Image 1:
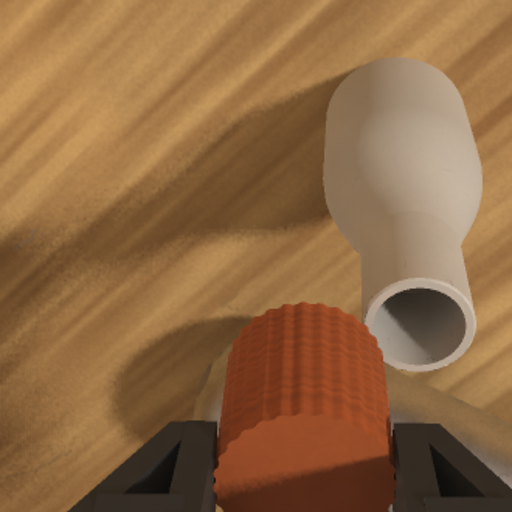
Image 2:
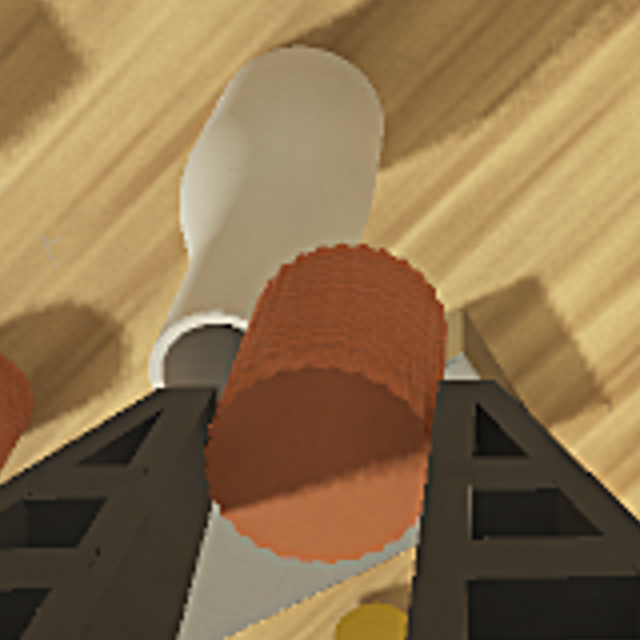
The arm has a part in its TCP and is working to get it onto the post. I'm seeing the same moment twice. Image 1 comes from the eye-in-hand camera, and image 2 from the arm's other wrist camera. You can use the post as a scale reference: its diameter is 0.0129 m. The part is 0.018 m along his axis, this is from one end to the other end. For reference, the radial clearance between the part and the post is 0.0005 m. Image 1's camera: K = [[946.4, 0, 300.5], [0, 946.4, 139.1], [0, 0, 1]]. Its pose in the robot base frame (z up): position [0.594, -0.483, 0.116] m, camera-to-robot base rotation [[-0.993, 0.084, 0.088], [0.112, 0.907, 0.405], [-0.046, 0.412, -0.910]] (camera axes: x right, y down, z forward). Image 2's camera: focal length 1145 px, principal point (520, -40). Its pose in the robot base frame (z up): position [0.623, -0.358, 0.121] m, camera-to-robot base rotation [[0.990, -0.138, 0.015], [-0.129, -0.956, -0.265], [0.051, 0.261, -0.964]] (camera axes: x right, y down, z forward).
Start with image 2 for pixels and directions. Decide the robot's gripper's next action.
Move the part 10.9 mm left and 8.3 mm to the far side. Then push it straight on.
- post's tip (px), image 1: (419, 327)
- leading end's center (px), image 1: (305, 367)
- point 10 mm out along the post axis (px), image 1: (425, 384)
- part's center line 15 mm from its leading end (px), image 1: (305, 462)
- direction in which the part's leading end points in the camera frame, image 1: [0.01, -0.41, 0.91]
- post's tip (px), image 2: (218, 372)
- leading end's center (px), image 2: (350, 330)
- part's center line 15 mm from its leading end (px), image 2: (326, 439)
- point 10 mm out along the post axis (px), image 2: (194, 444)
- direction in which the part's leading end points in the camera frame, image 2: [-0.01, -0.26, 0.96]
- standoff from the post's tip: 1.5 mm
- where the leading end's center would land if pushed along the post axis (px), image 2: (352, 321)
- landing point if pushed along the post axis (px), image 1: (306, 359)
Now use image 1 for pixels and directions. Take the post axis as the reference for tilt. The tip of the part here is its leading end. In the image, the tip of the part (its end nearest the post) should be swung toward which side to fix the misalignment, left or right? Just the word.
right
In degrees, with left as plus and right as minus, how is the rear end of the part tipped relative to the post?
-2°
